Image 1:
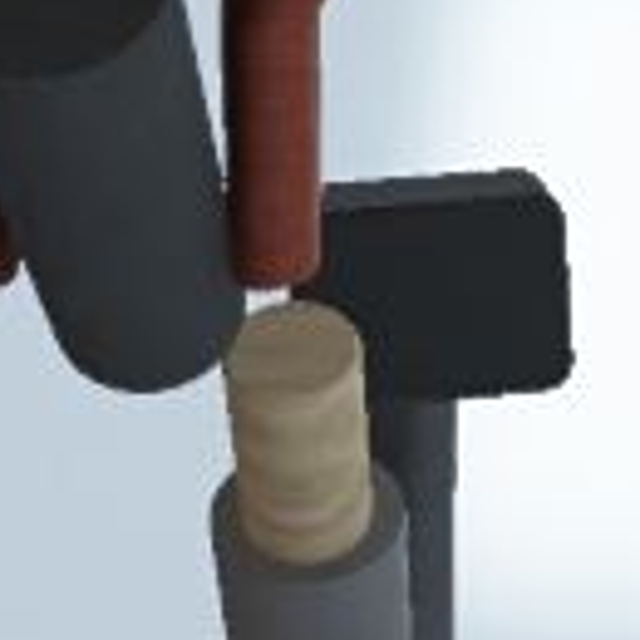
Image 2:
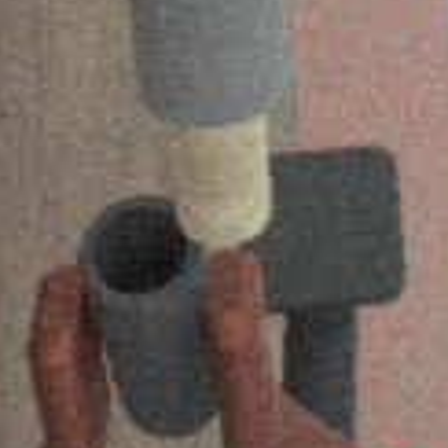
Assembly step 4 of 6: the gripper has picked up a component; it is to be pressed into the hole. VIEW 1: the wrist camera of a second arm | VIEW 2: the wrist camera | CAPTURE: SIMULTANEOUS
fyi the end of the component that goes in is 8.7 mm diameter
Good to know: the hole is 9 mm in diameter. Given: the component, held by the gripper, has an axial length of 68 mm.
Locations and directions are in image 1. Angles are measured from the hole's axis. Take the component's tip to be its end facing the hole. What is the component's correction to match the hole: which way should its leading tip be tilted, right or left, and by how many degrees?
Left, 5 degrees

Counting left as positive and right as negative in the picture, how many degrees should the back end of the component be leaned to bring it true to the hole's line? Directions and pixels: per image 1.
-5°

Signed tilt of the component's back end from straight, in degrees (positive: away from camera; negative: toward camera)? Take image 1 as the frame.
-19°

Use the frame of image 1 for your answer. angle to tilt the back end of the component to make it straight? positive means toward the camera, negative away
-19°

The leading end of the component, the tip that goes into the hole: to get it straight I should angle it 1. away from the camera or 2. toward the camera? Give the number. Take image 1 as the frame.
2

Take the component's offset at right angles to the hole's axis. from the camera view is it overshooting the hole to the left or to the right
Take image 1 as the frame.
to the right

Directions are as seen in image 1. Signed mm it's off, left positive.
-7.7 mm

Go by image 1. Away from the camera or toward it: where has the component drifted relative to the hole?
Toward it

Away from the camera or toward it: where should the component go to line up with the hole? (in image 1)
Away from it
